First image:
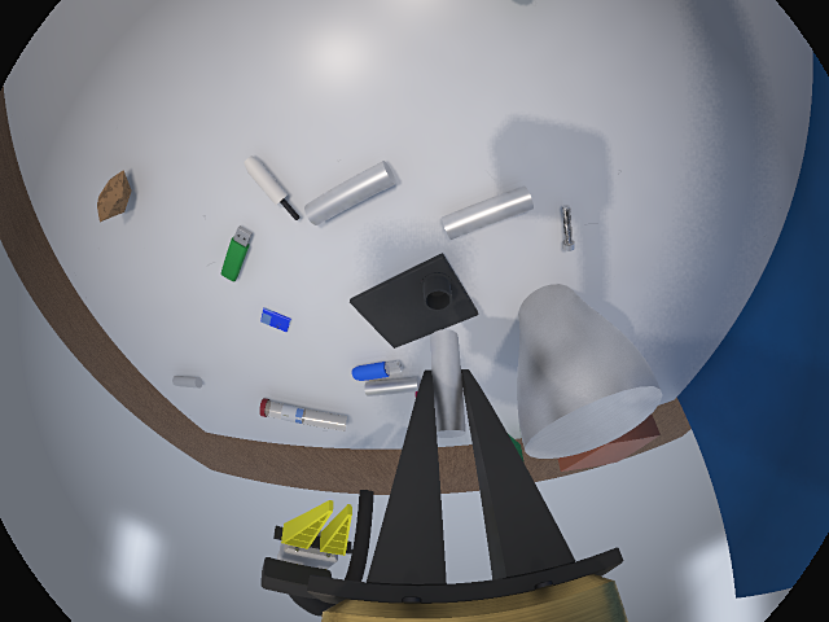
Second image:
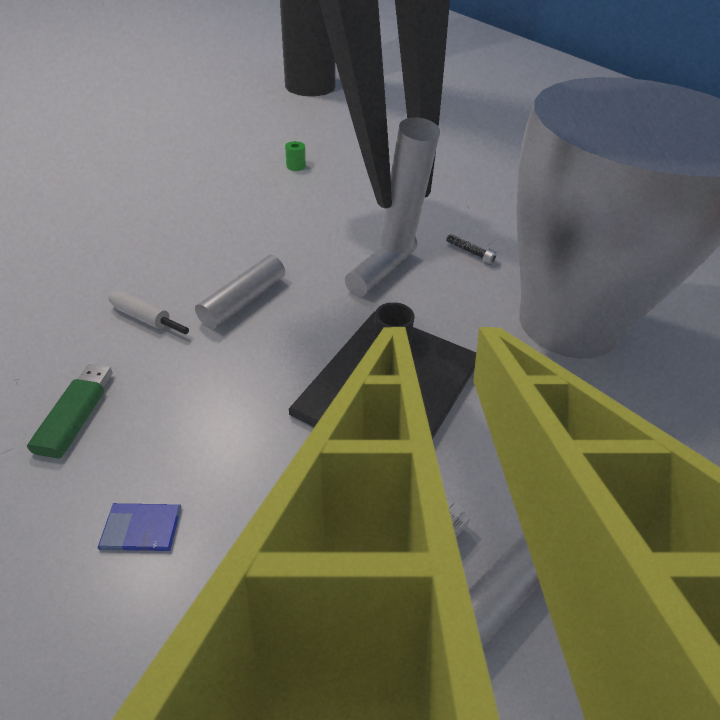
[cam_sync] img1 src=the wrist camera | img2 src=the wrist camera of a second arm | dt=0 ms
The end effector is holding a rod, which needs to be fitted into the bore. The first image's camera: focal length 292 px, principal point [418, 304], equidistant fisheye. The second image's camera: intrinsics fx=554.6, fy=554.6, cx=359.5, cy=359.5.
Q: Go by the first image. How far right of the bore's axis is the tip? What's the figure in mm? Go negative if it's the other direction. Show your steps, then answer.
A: Tip at [444, 337], bore at [438, 300]
Gap along the axis ≈ 40.5 mm
Pushed straight in, it lands at [440, 293]
Its miss has a component of 2.7 px right
Scale that way ≈ 1.44 px/mm
Offset = 2.7 / 1.44 = 1.9 mm
Answer: +1.9

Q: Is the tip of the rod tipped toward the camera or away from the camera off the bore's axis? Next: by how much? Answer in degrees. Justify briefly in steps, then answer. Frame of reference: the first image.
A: If it were straight, the rod would be seen about 48° from end-on
It's seen about 57° from end-on
Its tail end leans 57 - 48 = 9° away from the camera, so its tip points toward the camera
Answer: Toward, 9 degrees

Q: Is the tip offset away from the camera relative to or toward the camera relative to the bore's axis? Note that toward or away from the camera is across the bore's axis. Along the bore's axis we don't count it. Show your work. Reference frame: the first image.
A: The first image: tip at [444, 337], bore at [438, 300]
The second image: tip at [396, 241], bore at [394, 314]
Let g be the gap along the axis, d the offset away from the first image's camera, and s the offset to the right in the first image
s ≈ 1.9 mm
In the first image it looks 21.7 mm out along the axis: 0.65 g + 0.76 d - 0.01 s = 21.7
In the second image it looks 34.5 mm out along the axis: 0.76 g - 0.48 d + 0.45 s = 34.5
Solving: g = 40.5 mm, d = -6.0 mm
Answer: Toward

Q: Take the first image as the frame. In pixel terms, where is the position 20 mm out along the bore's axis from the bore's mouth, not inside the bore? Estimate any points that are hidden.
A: [439, 320]

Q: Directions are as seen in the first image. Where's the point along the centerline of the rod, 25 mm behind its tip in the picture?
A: [446, 375]

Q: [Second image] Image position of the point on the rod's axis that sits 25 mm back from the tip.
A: [405, 198]

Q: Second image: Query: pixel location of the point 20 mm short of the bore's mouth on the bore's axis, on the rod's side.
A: [398, 284]

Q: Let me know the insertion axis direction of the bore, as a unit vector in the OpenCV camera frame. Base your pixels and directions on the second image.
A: [-0.03, 0.70, 0.72]

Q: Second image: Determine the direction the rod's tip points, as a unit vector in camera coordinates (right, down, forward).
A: [-0.10, 0.59, 0.80]

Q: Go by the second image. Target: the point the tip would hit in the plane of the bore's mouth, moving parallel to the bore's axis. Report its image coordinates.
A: [390, 307]
